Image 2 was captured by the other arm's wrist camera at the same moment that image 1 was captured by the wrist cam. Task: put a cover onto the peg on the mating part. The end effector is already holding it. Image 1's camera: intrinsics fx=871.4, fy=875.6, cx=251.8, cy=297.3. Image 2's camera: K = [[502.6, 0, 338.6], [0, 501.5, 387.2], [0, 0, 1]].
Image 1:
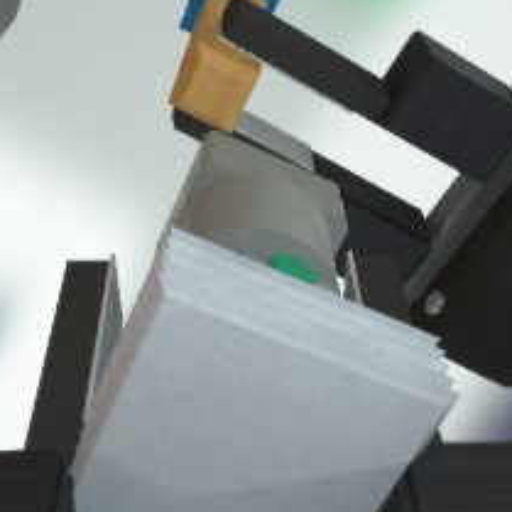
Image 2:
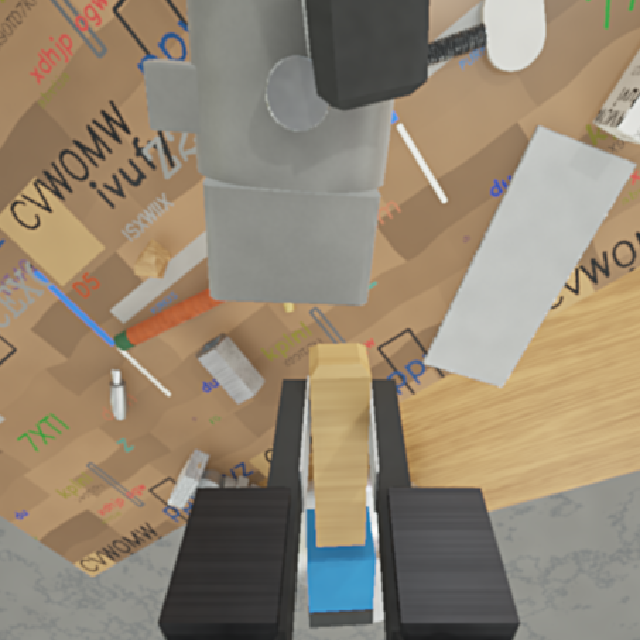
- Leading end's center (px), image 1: [246, 219]
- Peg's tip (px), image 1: [212, 92]
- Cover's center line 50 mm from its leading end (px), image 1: [242, 390]
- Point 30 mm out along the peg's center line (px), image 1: [198, 160]
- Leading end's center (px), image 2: [288, 274]
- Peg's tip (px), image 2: [338, 353]
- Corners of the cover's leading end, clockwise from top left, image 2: [223, 247], [350, 253], [368, 307], [208, 301]
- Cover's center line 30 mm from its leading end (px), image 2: [296, 56]
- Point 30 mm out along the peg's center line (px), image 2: [338, 207]
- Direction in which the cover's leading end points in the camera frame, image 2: [-0.09, 0.83, 0.55]
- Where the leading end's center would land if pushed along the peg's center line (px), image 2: [296, 387]
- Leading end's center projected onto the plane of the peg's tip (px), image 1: [250, 163]
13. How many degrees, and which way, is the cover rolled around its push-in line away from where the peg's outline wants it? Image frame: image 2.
2° counterclockwise.
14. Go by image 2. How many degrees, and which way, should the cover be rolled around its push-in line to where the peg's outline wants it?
2° clockwise.
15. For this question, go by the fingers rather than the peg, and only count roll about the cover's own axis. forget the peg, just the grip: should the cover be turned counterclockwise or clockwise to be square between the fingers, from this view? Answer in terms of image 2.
counterclockwise
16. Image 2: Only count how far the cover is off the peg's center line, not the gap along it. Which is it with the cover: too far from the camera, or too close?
Too close to the camera, 12.0 mm.
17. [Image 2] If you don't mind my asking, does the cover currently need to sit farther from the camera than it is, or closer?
farther
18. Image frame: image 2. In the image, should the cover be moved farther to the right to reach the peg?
Yes
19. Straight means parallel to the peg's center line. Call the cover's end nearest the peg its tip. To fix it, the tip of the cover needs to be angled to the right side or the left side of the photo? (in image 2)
It needs to be angled to the right side.
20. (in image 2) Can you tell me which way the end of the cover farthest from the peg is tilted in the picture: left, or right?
Right
